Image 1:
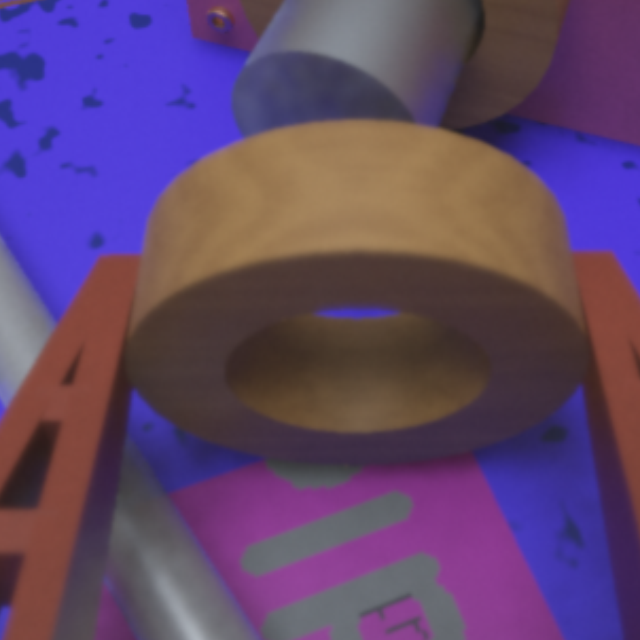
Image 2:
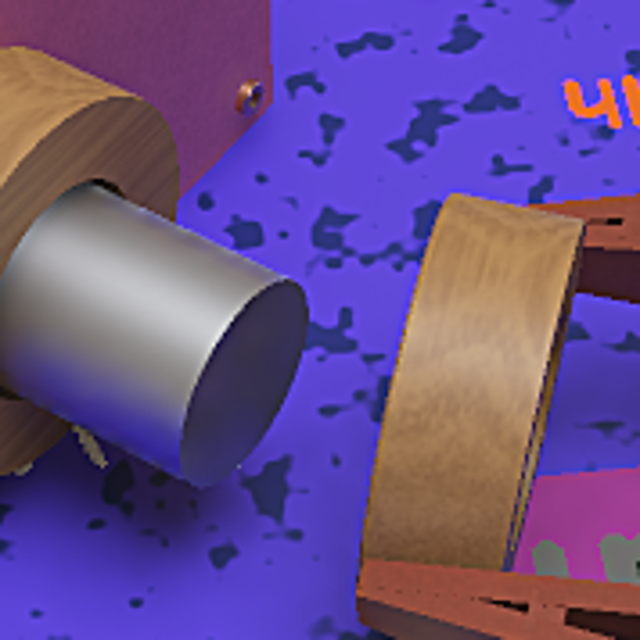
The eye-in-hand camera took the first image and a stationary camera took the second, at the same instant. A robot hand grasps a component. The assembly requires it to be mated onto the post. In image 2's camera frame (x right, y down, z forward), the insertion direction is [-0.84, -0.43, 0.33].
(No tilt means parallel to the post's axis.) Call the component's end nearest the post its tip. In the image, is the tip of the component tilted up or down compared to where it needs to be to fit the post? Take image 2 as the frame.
down
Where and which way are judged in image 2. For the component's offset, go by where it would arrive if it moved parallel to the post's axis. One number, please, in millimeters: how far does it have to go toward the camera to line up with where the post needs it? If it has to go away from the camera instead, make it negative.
+6.2 mm
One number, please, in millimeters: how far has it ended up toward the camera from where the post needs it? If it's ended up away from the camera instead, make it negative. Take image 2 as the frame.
-6.2 mm
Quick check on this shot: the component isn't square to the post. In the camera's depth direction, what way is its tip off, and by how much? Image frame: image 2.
Toward the camera, 14°
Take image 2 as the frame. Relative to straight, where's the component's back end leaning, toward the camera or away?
It's leaning away from the camera.
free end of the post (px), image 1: (325, 131)
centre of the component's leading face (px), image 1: (357, 256)
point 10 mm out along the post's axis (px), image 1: (289, 202)
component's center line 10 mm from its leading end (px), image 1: (357, 351)
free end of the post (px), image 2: (245, 384)
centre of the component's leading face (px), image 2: (406, 401)
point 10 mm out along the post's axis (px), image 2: (337, 430)
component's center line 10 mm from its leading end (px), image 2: (512, 424)
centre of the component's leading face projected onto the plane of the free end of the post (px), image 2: (293, 346)
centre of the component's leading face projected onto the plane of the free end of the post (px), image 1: (397, 163)
